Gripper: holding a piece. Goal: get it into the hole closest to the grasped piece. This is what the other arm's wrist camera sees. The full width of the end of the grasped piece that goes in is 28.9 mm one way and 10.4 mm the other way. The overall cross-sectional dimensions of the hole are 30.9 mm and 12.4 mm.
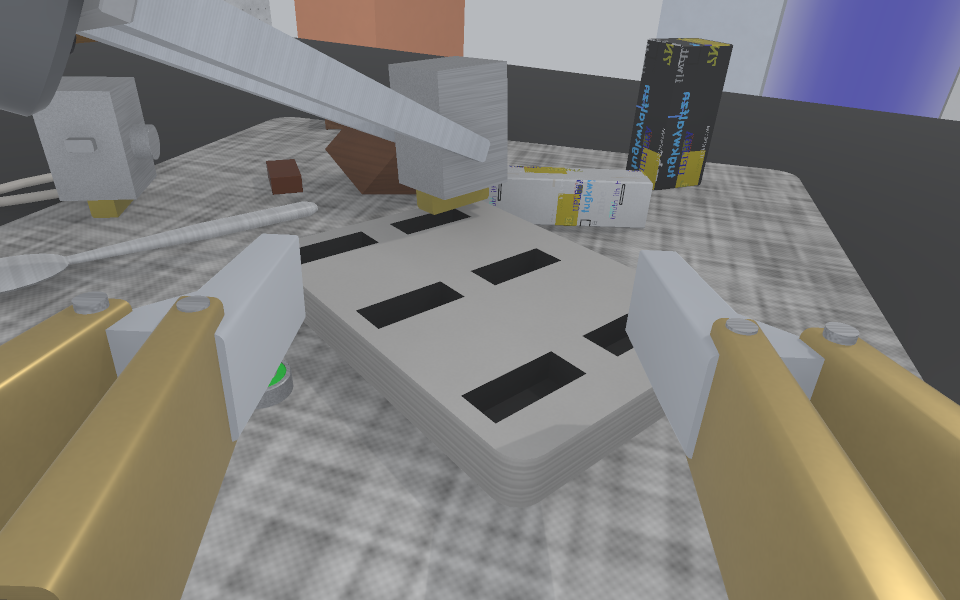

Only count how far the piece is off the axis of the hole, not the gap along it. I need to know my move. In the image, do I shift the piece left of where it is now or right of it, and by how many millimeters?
Left of it, 9.0 mm
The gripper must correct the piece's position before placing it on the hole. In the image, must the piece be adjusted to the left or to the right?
To the left
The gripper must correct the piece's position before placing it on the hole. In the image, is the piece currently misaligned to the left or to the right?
To the right
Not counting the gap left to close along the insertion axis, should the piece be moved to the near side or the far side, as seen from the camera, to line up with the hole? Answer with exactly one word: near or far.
near
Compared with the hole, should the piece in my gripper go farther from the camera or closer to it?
It should go closer to the camera.
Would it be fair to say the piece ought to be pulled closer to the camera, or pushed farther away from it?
pulled
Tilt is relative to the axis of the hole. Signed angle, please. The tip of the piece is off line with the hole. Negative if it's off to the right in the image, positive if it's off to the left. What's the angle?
-4°
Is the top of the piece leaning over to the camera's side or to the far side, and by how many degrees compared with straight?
To the far side, 2 degrees.
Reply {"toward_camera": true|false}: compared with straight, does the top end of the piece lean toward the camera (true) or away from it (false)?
{"toward_camera": false}
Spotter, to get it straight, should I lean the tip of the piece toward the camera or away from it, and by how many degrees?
Away from the camera, 2°
